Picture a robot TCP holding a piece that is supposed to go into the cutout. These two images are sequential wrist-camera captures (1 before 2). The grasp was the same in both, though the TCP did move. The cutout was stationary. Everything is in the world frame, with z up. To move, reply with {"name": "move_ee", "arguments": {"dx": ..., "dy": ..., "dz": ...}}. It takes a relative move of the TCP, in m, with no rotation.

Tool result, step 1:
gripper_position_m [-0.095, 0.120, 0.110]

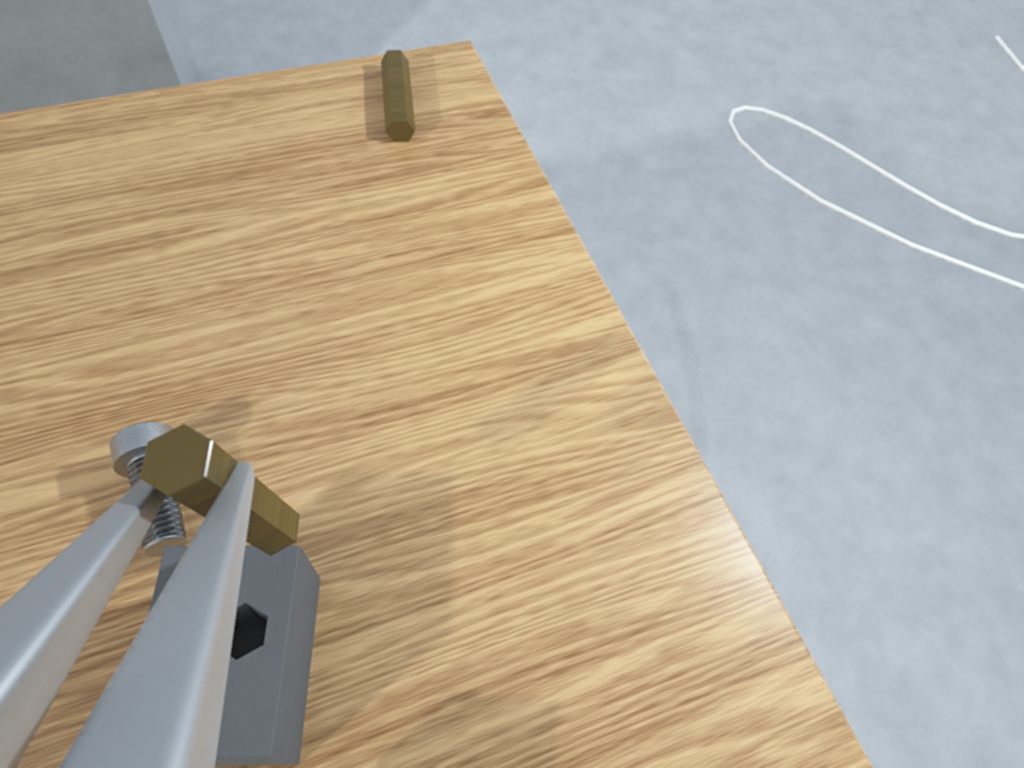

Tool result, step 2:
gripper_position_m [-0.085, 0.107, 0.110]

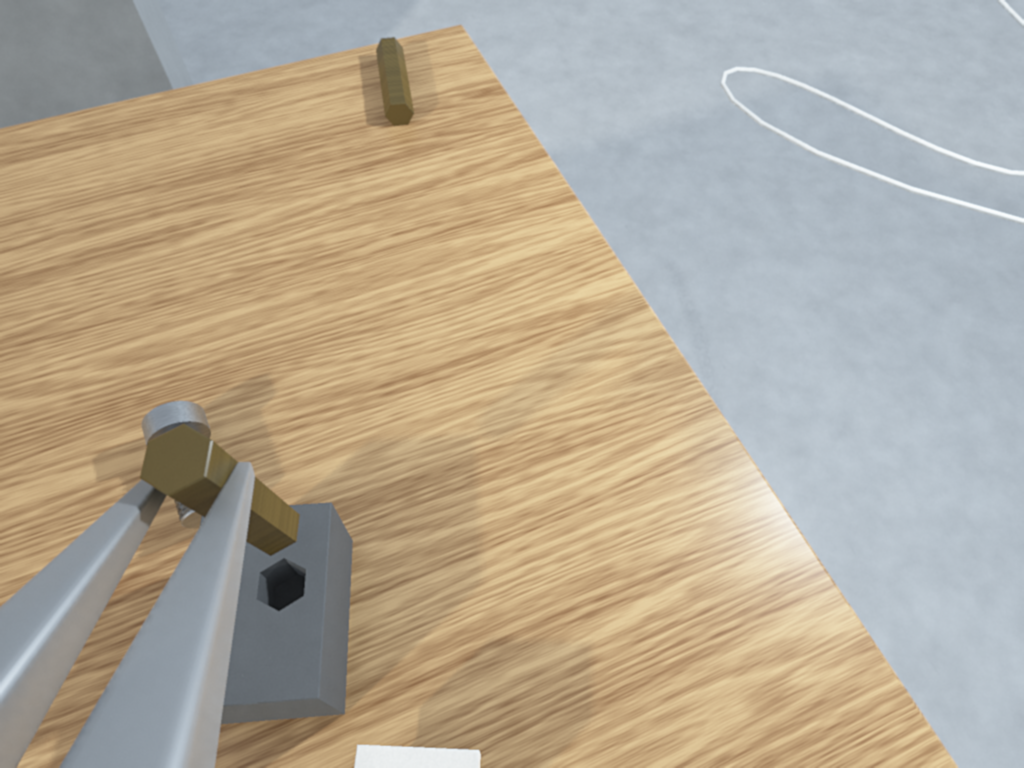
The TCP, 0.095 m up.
{"name": "move_ee", "arguments": {"dx": 0.000, "dy": 0.000, "dz": 0.095}}

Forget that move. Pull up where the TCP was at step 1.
[-0.095, 0.120, 0.110]
